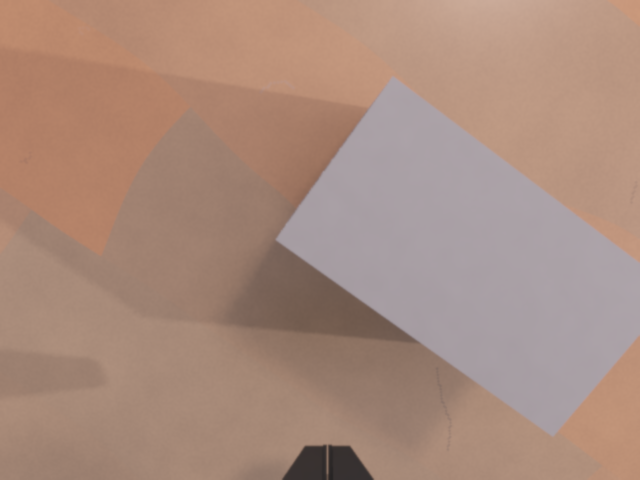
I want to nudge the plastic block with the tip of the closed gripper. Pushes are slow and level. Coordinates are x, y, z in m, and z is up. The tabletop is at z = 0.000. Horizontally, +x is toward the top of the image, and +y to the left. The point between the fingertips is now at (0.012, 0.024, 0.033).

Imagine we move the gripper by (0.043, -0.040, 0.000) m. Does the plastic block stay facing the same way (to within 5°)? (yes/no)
no

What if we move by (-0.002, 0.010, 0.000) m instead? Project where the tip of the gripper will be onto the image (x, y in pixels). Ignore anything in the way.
(280, 462)

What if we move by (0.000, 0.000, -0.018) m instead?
(327, 415)

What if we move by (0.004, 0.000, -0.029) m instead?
(326, 384)

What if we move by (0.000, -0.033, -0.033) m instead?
(441, 391)

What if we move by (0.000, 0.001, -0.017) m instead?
(321, 419)

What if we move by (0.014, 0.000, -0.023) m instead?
(327, 356)
